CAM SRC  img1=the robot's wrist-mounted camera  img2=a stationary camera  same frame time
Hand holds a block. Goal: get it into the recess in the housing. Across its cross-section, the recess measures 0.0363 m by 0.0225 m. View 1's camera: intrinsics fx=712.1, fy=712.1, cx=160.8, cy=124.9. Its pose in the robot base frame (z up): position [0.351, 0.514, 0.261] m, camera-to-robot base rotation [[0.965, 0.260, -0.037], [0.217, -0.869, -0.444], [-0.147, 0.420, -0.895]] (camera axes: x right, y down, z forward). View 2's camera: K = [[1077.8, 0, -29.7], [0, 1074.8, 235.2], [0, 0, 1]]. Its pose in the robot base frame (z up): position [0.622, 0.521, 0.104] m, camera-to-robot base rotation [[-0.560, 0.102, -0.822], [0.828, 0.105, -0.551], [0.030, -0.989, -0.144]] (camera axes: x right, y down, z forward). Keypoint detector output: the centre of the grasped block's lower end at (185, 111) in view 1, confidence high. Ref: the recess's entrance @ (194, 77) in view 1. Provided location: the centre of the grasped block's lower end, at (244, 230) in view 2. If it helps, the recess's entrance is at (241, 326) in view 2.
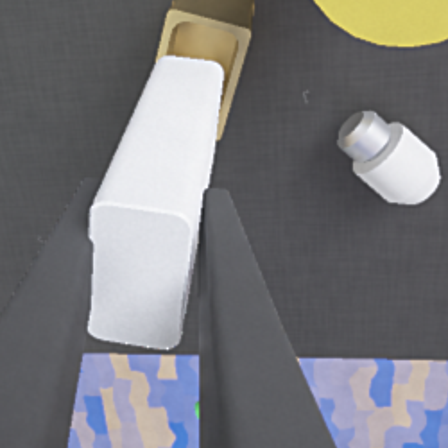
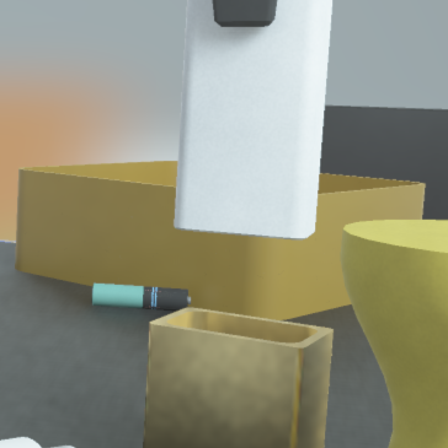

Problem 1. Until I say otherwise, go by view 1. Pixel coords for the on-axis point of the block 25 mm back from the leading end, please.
(174, 148)
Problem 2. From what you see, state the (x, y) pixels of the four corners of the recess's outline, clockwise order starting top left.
(174, 17), (242, 35), (214, 133), (150, 116)
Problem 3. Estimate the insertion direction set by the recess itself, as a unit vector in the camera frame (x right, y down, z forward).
[0.15, -0.42, 0.90]
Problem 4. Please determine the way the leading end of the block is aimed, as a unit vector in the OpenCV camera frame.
[0.15, -0.42, 0.90]
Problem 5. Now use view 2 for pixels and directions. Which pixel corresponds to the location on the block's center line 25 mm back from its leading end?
(250, 135)
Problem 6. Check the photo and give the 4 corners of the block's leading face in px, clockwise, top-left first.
(173, 229), (191, 221), (314, 232), (302, 240)
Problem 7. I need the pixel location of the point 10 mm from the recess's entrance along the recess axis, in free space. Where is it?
(243, 289)
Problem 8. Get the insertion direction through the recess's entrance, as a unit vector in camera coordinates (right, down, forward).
[-0.03, 0.99, 0.14]
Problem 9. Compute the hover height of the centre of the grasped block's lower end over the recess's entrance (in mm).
25.6
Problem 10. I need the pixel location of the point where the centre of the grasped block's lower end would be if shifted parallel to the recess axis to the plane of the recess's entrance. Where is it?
(237, 325)
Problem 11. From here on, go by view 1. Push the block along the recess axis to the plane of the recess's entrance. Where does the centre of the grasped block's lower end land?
(194, 80)
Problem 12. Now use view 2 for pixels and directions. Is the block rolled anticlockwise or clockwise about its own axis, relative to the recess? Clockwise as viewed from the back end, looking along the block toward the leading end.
Anticlockwise
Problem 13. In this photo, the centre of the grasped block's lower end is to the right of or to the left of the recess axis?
Left
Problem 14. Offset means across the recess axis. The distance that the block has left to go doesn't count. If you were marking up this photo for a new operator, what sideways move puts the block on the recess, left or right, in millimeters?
Right, 0.9 mm
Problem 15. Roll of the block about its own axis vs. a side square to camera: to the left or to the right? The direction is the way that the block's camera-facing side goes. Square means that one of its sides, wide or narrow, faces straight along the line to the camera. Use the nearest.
Left
